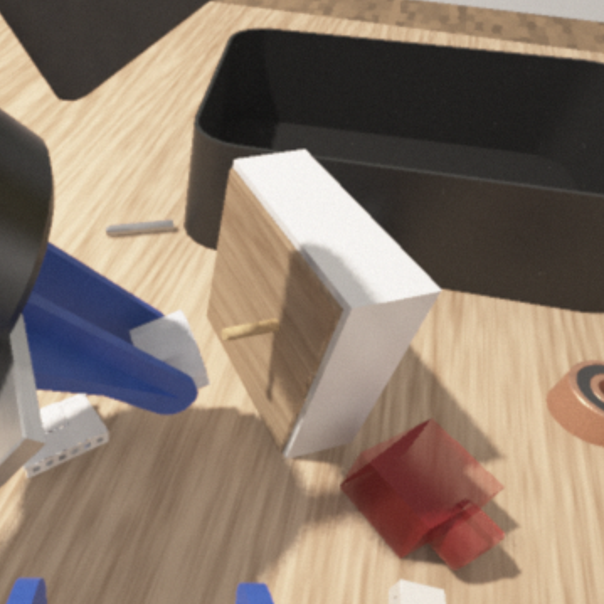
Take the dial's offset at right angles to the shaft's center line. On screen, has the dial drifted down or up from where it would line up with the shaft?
Down
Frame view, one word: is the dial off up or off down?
down
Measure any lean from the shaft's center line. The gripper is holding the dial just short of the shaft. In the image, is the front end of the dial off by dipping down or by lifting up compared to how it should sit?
up
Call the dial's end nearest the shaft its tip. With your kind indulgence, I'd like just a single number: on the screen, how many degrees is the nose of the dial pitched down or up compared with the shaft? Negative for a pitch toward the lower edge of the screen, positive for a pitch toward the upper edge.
+10°
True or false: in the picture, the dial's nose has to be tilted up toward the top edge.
False
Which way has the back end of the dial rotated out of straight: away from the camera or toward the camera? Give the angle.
Away from the camera, 14°
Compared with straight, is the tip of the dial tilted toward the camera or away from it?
The tip is tilted 14° toward the camera.
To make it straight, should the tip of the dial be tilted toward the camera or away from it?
The tip should be tilted 14° away from the camera.
